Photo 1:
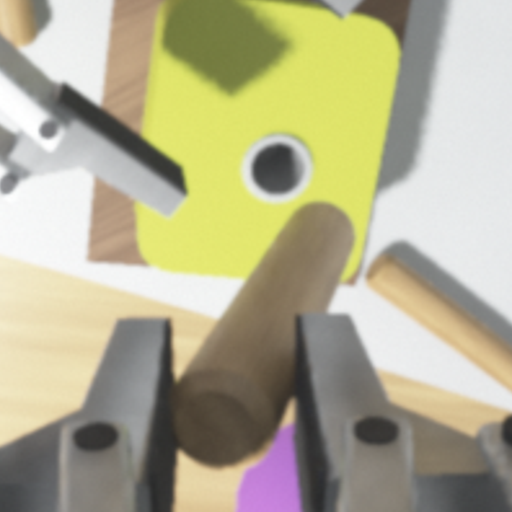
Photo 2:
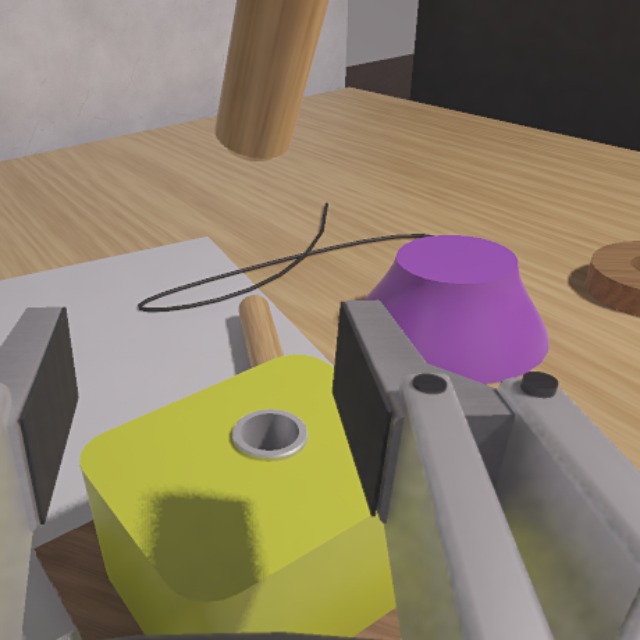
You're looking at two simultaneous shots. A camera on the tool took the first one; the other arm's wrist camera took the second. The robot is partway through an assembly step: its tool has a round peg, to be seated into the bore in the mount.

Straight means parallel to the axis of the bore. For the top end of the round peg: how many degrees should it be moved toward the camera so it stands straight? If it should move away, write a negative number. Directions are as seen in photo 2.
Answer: -16.0°
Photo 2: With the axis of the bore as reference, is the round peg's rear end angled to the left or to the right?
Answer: right
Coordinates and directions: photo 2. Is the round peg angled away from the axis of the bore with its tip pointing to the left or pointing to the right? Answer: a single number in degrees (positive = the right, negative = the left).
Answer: -13.5
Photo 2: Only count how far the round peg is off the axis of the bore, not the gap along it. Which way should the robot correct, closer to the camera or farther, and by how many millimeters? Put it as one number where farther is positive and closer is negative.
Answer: +6.6 mm
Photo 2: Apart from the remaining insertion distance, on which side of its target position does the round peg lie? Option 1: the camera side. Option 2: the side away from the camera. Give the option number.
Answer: 1
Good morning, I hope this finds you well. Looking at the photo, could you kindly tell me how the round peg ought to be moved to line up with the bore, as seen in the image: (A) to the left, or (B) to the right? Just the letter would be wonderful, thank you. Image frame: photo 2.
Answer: B
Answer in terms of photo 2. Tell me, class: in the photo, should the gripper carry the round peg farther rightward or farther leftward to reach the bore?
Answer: It should carry it farther rightward.
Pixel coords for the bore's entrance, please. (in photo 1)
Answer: [277, 169]
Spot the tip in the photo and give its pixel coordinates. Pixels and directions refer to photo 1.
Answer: [321, 232]
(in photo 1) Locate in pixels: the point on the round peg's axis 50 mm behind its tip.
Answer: [269, 329]
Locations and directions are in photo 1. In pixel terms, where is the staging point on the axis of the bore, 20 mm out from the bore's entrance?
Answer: [290, 188]
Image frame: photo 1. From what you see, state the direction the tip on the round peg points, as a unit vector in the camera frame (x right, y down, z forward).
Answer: [0.23, -0.46, 0.86]
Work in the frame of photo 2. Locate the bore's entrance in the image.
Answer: [269, 431]
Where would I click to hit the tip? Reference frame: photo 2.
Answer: [250, 145]
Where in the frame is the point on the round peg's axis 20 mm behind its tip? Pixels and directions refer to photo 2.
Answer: [274, 36]
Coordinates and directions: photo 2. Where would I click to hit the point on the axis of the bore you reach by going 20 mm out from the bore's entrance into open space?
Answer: [267, 366]
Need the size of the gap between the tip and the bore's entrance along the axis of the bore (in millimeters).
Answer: 73.7 mm
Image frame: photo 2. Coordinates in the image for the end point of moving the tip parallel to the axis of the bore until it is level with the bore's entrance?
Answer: [263, 448]
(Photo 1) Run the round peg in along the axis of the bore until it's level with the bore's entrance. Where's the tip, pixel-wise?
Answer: [265, 148]
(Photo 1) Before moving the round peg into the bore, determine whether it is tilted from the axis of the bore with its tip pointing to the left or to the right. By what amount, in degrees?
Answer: right, 20.8°
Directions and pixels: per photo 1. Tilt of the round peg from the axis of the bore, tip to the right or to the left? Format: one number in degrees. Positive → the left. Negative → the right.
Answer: -20.8
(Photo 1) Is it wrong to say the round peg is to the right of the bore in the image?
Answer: Yes
